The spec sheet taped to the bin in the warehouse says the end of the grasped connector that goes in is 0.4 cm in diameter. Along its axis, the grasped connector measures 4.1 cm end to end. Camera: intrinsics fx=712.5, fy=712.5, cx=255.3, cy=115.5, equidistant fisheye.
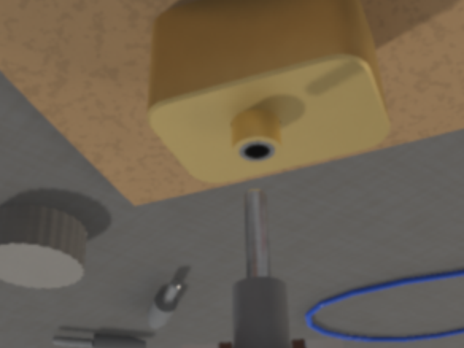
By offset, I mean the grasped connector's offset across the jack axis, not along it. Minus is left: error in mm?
-0.8 mm
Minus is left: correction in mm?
0.8 mm
